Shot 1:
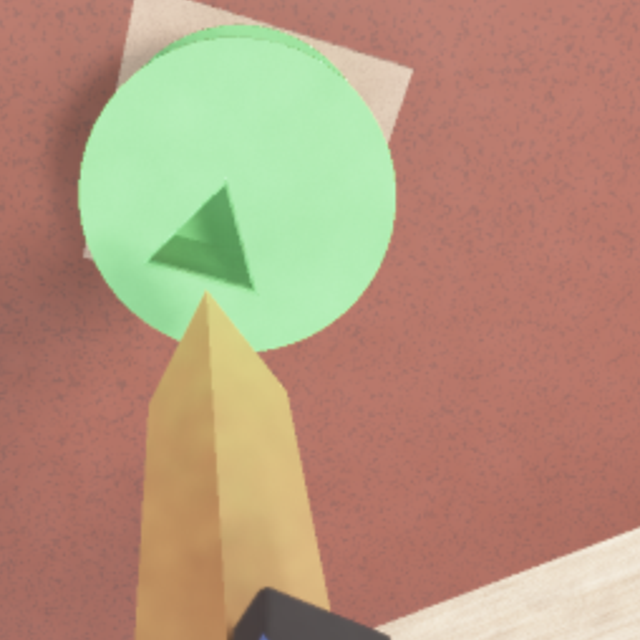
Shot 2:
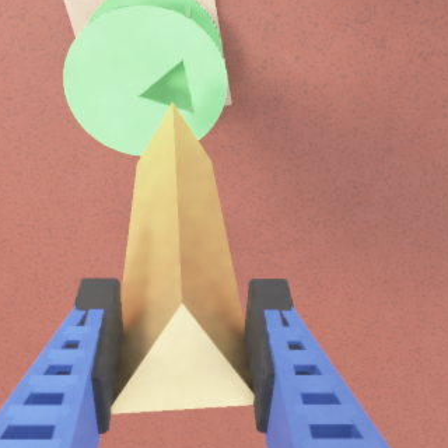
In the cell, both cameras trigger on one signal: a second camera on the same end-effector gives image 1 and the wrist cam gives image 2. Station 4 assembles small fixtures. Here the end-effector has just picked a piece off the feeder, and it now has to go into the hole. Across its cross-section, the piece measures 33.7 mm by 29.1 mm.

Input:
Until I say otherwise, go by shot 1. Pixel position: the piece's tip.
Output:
[214, 363]
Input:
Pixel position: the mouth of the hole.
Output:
[208, 247]
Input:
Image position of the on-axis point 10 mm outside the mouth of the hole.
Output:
[206, 257]
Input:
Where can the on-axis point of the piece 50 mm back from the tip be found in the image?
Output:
[223, 499]
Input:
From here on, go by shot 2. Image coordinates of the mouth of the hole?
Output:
[171, 91]
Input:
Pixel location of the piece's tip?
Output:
[173, 142]
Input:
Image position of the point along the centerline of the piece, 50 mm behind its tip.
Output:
[176, 202]
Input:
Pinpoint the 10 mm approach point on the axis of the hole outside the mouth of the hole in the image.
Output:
[171, 98]
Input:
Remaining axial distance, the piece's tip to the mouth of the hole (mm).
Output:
71.6 mm
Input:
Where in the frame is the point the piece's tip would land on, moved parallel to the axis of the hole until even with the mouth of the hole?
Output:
[177, 80]
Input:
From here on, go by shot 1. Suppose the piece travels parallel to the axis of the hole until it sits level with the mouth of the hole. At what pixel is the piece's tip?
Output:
[223, 266]
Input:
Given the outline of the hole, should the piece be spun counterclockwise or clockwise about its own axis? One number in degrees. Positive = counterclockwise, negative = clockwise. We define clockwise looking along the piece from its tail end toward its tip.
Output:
-19.8
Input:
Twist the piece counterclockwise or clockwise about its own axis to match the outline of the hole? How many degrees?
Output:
clockwise, 19.8°
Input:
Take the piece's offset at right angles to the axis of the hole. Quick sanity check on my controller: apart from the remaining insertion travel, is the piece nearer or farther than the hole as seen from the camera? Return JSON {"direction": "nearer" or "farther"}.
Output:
{"direction": "farther"}
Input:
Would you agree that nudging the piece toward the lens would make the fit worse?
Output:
No
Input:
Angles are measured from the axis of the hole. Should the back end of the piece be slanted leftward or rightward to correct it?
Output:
It should be slanted leftward.
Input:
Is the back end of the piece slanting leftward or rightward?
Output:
It slants rightward.
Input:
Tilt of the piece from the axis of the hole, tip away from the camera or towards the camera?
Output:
towards
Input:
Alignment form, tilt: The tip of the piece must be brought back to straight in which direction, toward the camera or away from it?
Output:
The tip must be brought back 4.5° away from the camera.
